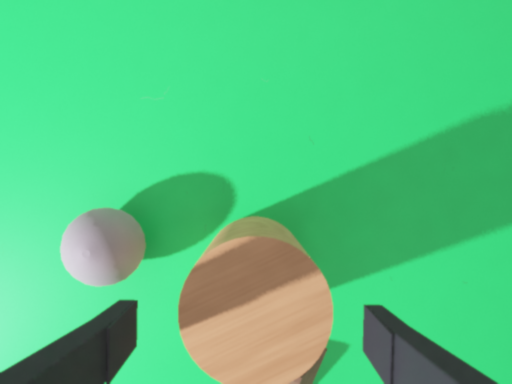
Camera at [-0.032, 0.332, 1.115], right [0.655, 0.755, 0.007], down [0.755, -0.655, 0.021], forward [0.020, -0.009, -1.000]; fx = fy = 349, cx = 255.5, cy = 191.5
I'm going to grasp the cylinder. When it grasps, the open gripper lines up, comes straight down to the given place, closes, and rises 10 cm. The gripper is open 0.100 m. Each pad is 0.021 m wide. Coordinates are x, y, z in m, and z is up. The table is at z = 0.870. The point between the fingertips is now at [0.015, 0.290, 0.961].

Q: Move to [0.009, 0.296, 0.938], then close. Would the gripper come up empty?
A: No.

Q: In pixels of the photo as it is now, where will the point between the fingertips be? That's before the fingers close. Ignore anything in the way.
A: [254, 290]

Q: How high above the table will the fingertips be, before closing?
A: 0.068 m
